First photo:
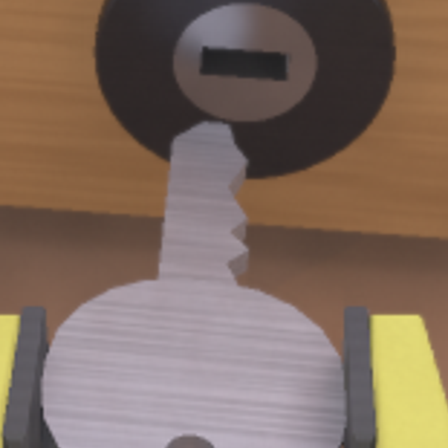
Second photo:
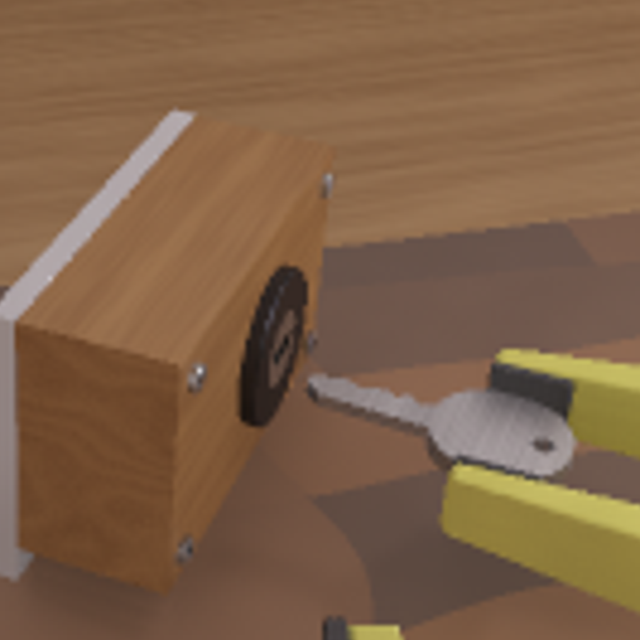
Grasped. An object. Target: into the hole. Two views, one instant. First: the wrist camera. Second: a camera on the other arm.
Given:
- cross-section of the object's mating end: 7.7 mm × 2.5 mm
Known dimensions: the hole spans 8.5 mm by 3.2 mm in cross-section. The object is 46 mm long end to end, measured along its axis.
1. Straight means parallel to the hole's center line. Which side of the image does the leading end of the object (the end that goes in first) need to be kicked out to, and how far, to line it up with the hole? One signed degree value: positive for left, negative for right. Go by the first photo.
2°

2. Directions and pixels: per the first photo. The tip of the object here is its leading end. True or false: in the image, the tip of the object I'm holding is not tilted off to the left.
True

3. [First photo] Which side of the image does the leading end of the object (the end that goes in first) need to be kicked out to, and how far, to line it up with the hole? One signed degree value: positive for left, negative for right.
2°

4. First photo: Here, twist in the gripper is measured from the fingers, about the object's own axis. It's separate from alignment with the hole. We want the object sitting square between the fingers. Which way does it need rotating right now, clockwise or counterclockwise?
It needs rotating counterclockwise, by 6°.

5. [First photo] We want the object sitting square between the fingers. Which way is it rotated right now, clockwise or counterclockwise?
Right now it's rotated clockwise, by 6°.

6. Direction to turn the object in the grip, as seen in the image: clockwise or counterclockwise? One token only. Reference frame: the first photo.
counterclockwise

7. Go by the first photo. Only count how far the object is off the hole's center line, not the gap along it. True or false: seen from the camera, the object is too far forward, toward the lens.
False

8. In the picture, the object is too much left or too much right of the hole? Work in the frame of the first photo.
Too much left
